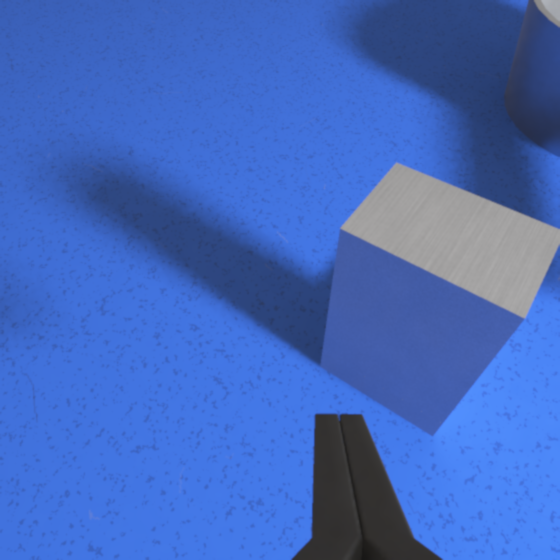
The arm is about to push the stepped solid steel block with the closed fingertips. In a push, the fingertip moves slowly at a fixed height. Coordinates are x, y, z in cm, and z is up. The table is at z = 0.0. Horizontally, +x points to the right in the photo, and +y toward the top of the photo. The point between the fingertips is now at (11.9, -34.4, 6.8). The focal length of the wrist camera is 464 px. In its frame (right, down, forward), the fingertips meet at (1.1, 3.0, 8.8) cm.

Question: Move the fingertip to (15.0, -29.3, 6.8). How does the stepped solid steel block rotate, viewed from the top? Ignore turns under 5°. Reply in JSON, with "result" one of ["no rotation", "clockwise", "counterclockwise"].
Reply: {"result": "no rotation"}

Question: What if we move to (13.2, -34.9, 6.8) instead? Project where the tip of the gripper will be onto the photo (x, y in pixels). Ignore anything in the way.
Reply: (412, 468)

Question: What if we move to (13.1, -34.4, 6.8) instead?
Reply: (401, 439)

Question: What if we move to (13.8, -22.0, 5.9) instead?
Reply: (362, 108)

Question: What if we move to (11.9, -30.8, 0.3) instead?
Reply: (312, 399)
